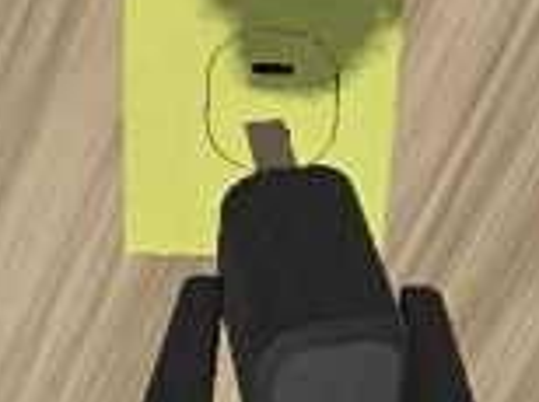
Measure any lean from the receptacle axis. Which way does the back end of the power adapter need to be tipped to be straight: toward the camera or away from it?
The back end needs to be tipped toward the camera.
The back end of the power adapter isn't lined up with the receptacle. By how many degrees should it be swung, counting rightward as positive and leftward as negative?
-14°
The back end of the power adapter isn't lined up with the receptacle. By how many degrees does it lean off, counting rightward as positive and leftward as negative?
+14°
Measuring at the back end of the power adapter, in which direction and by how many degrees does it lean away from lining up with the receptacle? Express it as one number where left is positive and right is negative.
-14°
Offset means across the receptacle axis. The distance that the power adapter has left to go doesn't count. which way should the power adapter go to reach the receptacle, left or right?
right
